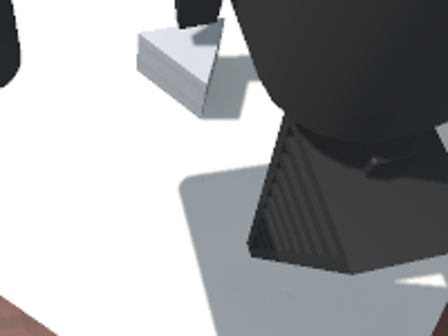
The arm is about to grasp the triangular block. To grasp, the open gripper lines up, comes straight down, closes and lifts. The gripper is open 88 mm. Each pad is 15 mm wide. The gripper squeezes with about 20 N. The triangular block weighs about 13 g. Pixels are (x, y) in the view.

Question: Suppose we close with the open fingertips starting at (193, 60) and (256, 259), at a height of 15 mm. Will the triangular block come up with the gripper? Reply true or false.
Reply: false
